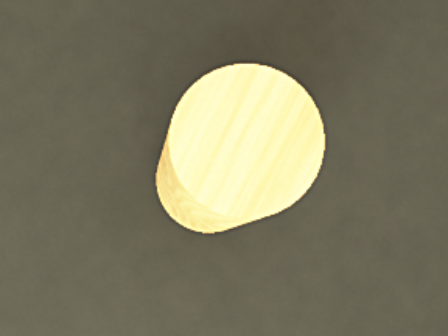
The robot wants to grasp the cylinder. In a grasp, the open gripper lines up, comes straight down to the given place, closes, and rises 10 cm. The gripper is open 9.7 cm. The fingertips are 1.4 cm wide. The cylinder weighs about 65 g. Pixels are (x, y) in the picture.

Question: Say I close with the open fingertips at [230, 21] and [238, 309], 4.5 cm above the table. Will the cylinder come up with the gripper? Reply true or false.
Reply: true
